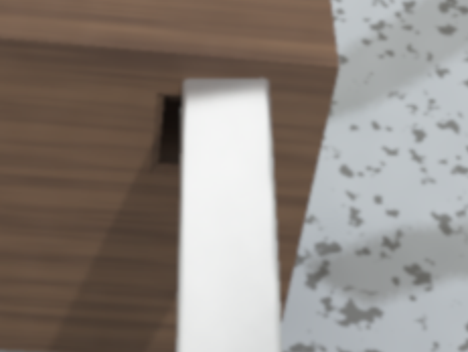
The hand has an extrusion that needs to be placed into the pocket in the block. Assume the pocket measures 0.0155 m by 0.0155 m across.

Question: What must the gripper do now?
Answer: Roll the extrusion 7 degrees clockwise, as seen from its tail end. Move the extrusion 4.1 mm left and 5.5 mm to the far side. Then guide it straight in.
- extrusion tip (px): [226, 114]
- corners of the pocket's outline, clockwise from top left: [163, 100], [251, 107], [240, 174], [158, 168]
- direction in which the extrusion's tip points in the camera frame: [-0.01, -0.81, 0.59]
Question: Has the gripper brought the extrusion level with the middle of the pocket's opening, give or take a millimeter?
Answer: yes
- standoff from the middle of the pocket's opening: 0.3 mm
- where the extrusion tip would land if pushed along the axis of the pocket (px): [226, 113]
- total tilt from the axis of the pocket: 1 degree
